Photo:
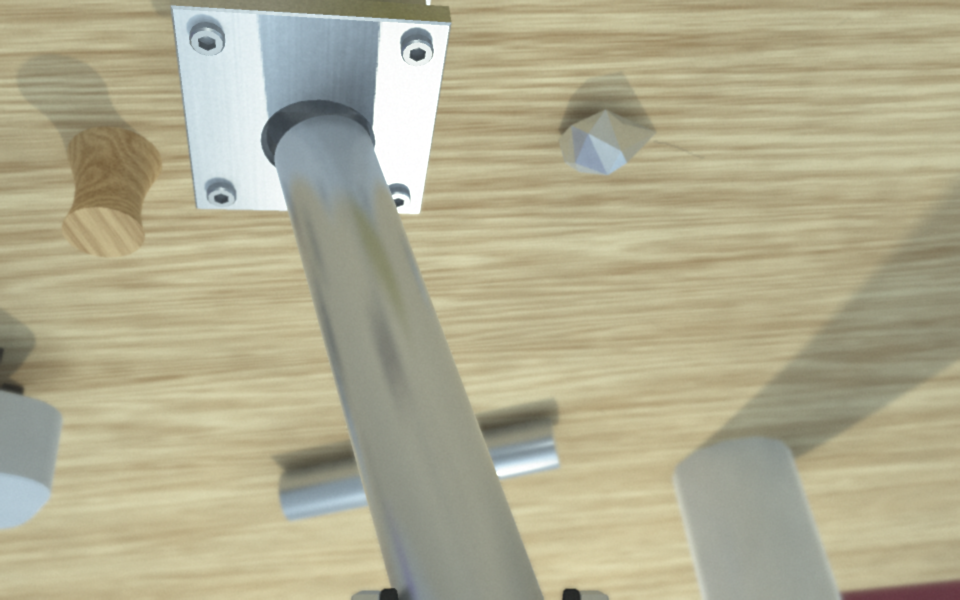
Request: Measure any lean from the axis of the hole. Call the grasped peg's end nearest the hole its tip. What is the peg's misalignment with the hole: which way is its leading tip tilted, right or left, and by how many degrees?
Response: Left, 11 degrees
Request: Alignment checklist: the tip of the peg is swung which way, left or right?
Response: left
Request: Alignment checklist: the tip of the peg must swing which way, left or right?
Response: right
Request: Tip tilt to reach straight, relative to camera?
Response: 5° toward the camera.
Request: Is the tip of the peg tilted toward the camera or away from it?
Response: away
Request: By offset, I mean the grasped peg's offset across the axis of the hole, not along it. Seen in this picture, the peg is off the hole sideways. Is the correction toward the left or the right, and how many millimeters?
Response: Toward the left, 0.9 mm
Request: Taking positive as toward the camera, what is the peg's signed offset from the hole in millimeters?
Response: -1.1 mm
